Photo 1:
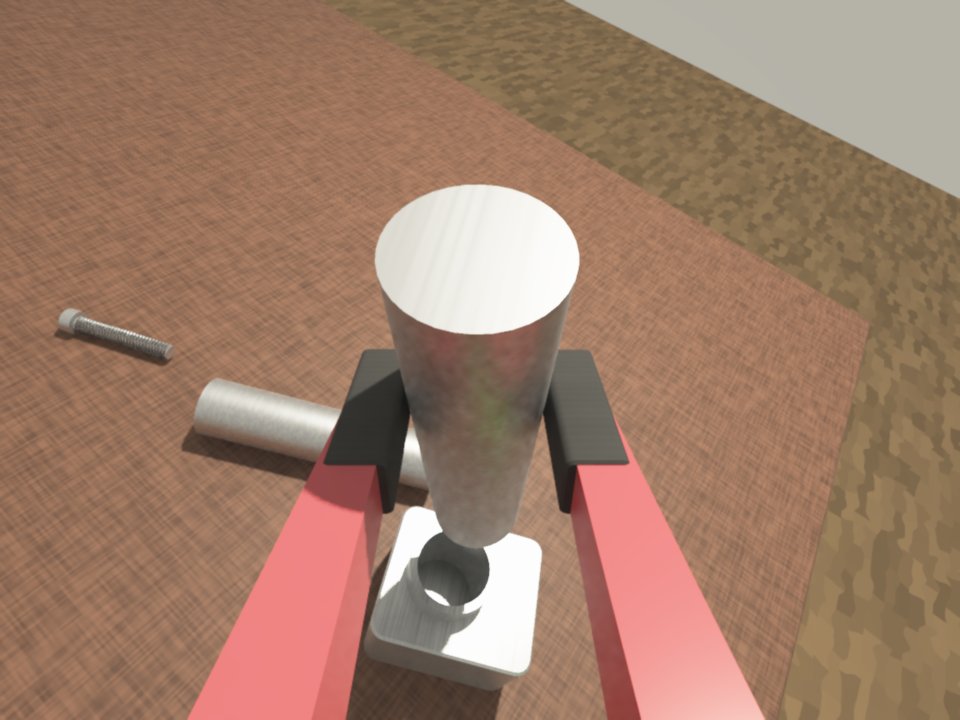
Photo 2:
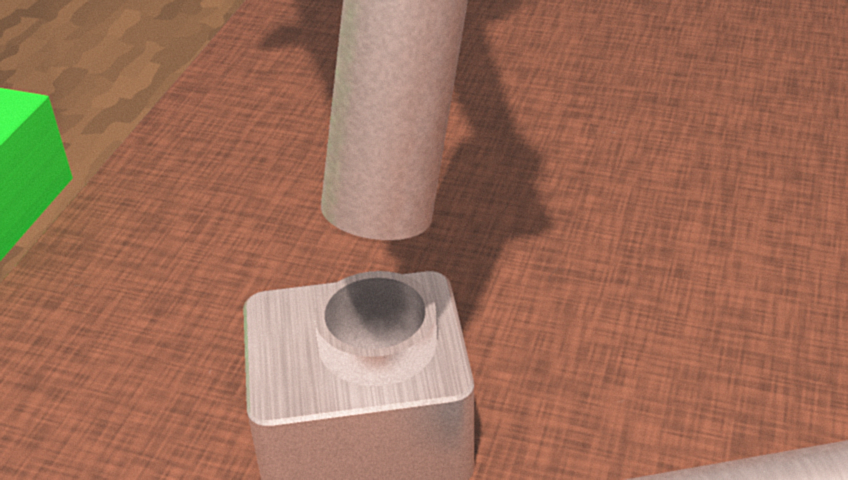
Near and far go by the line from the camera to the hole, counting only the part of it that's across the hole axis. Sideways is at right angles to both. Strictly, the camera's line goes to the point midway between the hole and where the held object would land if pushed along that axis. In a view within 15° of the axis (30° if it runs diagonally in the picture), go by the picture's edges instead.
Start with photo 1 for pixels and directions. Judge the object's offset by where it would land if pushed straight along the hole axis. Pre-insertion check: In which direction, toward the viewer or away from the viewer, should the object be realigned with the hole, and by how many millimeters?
Toward the viewer, 5 mm
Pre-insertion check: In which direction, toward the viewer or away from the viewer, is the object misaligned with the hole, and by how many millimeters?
Away from the viewer, 5 mm
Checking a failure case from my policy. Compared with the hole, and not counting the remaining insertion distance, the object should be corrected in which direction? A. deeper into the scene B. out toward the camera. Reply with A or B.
B
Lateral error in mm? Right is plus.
-4 mm
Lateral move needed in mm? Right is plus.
4 mm
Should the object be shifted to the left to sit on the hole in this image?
No
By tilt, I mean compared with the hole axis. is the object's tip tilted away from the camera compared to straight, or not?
yes
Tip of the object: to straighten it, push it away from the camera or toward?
Toward
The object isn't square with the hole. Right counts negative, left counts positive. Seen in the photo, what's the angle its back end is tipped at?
8°
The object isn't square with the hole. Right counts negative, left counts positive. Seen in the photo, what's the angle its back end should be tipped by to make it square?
-8°
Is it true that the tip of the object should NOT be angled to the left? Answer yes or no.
no
